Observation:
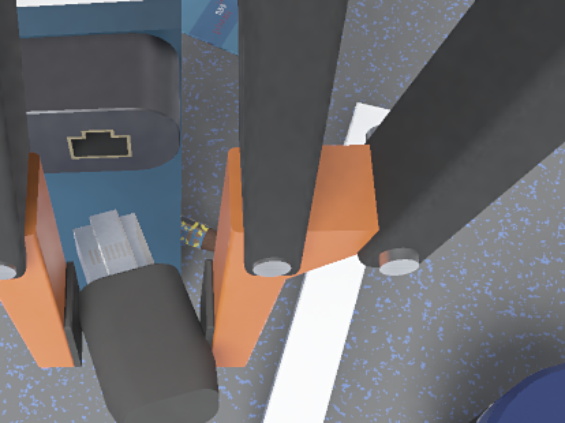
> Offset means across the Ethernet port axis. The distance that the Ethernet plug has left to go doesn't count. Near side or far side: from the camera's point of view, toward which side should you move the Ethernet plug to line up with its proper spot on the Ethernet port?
Far side
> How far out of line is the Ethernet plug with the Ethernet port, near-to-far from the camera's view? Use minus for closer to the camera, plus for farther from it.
-18 mm
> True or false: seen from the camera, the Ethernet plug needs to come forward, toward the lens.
False
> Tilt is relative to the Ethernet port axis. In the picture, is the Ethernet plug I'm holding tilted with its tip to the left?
Yes
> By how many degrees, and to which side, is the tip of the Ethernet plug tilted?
16° to the left
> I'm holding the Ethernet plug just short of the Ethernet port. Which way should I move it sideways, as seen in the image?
Left.
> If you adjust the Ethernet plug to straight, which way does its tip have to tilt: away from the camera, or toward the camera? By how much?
Toward the camera, 15 degrees
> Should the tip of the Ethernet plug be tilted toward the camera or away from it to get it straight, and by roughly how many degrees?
Toward the camera, 15°
